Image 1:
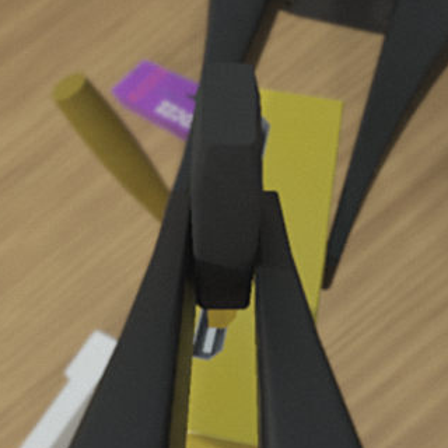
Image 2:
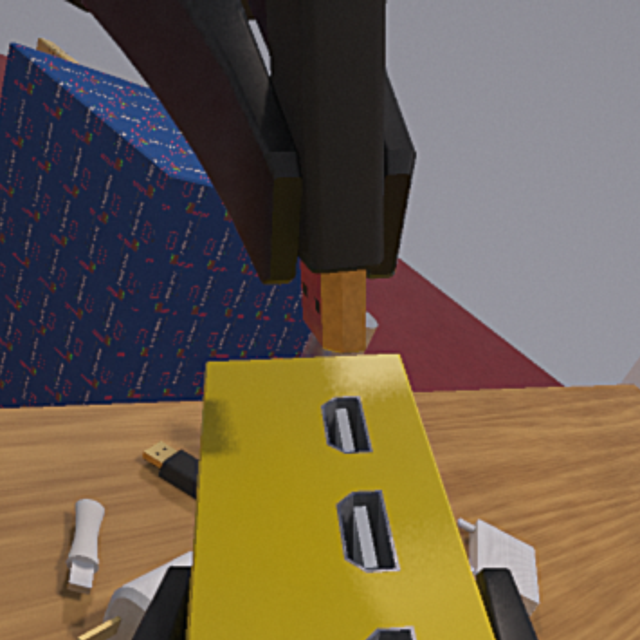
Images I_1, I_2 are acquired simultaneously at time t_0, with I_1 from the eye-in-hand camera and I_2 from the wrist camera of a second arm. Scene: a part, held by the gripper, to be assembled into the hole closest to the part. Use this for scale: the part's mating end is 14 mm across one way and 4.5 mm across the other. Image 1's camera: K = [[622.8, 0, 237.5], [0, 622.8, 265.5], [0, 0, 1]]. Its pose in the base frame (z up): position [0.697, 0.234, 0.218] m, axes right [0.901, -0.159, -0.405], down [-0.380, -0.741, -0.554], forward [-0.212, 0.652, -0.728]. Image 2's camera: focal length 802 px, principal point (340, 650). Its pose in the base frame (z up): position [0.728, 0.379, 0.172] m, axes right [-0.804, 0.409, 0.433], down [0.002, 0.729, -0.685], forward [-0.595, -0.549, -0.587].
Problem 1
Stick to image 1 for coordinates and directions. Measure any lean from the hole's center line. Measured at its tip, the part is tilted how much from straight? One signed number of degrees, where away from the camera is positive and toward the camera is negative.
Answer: +3°
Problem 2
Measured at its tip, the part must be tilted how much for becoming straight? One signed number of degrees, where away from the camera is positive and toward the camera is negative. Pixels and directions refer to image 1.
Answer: -3°
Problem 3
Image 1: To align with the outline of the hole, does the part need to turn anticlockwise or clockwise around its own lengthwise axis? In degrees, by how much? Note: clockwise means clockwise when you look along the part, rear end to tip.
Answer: 10 deg clockwise
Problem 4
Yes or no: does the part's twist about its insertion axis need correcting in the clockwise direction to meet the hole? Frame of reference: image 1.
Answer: Yes
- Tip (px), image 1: (222, 290)
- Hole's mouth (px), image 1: (213, 322)
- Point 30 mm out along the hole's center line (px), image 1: (212, 222)
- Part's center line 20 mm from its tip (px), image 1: (225, 222)
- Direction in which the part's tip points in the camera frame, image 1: [-0.04, 0.50, 0.86]
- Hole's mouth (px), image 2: (345, 423)
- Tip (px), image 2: (331, 333)
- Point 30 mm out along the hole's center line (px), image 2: (345, 158)
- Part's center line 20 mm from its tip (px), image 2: (325, 135)
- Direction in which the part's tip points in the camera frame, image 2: [0.02, 0.75, 0.66]
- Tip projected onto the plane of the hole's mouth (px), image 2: (332, 424)
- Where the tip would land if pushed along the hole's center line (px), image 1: (222, 324)
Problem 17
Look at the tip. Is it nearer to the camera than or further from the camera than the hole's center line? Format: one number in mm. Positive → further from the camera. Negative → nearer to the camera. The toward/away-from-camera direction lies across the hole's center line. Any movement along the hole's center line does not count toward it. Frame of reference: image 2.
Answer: 0
